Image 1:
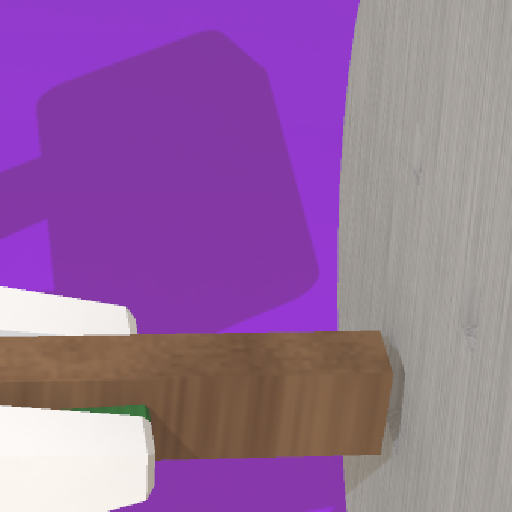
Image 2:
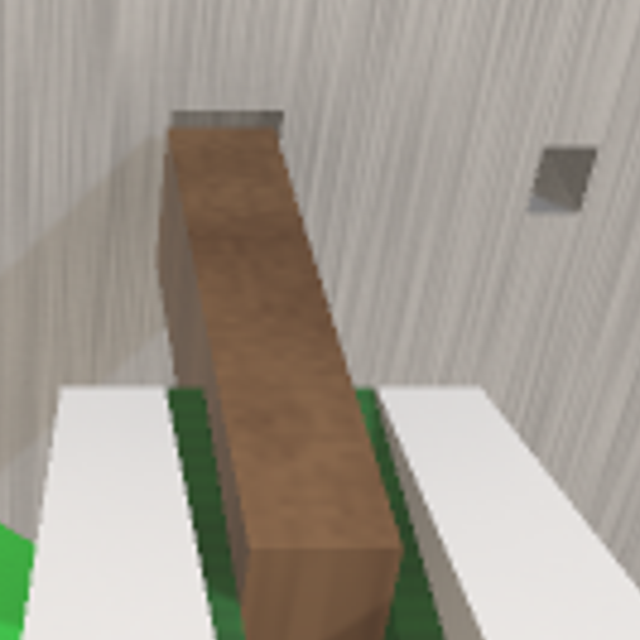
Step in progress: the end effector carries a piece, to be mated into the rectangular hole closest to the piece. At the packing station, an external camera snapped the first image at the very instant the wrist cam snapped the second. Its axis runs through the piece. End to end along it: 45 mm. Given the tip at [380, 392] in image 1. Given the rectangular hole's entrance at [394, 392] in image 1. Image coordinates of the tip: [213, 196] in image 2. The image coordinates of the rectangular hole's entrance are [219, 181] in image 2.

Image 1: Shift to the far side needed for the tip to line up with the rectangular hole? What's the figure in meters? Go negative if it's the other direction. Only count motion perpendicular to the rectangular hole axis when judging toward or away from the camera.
-0.0007
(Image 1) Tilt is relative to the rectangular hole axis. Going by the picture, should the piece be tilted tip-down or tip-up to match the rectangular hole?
tip-up
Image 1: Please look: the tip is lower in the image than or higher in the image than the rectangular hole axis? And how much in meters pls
Higher, 0.0001 m
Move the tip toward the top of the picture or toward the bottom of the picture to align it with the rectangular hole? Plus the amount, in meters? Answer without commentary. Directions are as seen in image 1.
Down, 0.0001 m
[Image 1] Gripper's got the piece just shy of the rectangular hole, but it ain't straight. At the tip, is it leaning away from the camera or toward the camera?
Away
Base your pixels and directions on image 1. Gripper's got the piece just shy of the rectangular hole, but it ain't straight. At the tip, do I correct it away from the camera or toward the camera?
Toward
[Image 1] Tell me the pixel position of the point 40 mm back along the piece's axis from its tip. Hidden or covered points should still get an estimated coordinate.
[19, 400]
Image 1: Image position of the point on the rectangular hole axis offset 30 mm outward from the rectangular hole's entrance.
[124, 407]
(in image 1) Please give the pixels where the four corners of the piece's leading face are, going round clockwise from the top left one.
[380, 330], [393, 375], [380, 454], [368, 409]
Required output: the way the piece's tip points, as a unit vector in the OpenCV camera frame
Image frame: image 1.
[0.98, 0.01, 0.18]
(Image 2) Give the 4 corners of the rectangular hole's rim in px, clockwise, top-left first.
[171, 110], [284, 110], [265, 246], [158, 246]
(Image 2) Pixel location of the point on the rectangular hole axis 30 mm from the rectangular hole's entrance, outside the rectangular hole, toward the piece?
[275, 447]
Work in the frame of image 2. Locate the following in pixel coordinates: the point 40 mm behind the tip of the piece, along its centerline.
[297, 564]
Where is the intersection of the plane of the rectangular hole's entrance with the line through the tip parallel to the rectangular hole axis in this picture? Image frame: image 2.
[211, 185]
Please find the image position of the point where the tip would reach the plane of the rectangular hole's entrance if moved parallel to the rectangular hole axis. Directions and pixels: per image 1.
[392, 391]
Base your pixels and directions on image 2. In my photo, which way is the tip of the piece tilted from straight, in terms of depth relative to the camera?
Away from the camera
